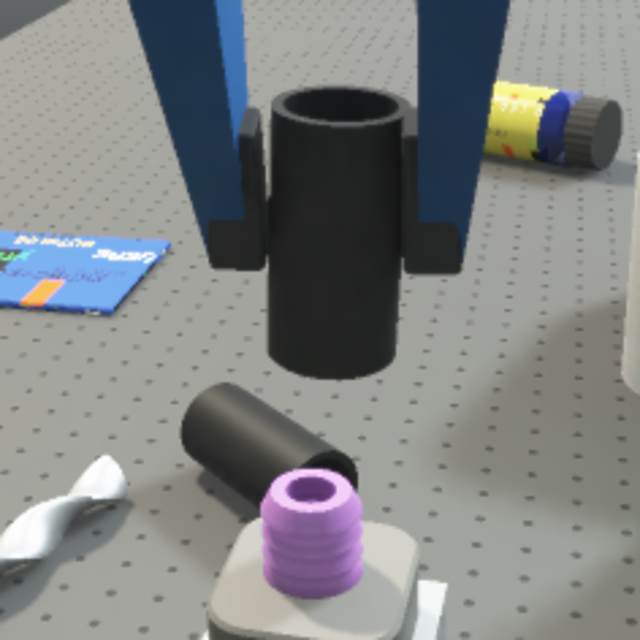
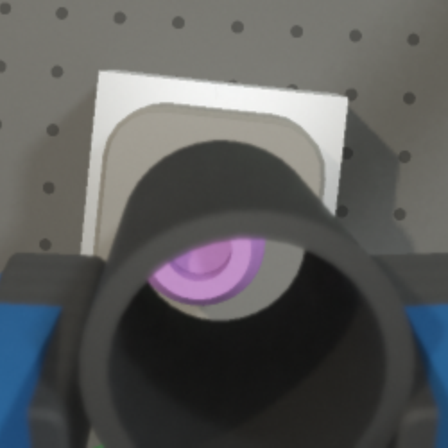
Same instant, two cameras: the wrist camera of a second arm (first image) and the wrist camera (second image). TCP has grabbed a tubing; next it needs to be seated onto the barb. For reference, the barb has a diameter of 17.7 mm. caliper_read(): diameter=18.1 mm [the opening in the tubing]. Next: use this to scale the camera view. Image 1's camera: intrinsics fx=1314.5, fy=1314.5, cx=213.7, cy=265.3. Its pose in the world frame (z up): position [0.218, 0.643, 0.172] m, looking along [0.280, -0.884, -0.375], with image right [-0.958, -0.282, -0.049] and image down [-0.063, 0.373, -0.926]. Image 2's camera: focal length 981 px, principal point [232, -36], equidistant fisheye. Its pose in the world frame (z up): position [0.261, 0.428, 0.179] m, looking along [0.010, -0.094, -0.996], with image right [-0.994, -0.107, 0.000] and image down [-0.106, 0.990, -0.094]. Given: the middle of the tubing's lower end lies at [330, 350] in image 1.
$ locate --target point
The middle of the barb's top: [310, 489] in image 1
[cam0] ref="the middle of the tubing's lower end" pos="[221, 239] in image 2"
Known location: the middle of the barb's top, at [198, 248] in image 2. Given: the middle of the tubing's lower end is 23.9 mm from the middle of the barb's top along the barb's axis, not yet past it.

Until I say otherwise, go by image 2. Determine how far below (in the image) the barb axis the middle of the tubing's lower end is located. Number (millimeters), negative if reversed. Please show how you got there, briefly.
Leading end at [221, 239], barb at [198, 248]
Gap along the axis ≈ 23.9 mm
Pushed straight on, it lands at [223, 206]
Its miss has a component of 43.0 px up in the image
Scale that way ≈ 7.42 px/mm
Offset = 43.0 / 7.42 = 5.8 mm
Answer: -5.8
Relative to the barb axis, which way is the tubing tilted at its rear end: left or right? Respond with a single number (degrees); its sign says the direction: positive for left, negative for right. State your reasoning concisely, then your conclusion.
Leading end at [221, 239]
30 mm back along its center line: [237, 318]
If it were straight, that would be at [216, 310]
The difference has a component of 20.7 px right
At about 13.03 px/mm, that's 20.7 / 13.03 = 1.6 mm
Its rear end leans asin(1.6 / 30) = 3° that way, so its leading end points left
Answer: -3
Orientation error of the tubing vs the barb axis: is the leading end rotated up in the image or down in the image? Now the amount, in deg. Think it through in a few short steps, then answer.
Leading end at [221, 239]
30 mm back along its center line: [237, 318]
If it were straight, that would be at [216, 310]
The difference has a component of 7.6 px down in the image
At about 12.32 px/mm, that's 7.6 / 12.32 = 0.6 mm
Its rear end leans asin(0.6 / 30) = 1° that way, so its leading end points up in the image
Answer: 1° up
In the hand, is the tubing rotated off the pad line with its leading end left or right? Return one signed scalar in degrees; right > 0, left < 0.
-3
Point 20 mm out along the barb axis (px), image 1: [308, 385]
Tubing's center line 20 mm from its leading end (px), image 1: [335, 240]
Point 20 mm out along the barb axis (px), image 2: [192, 283]
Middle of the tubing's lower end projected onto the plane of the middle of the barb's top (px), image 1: [333, 473]
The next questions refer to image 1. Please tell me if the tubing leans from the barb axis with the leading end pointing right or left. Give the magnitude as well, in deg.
3° left
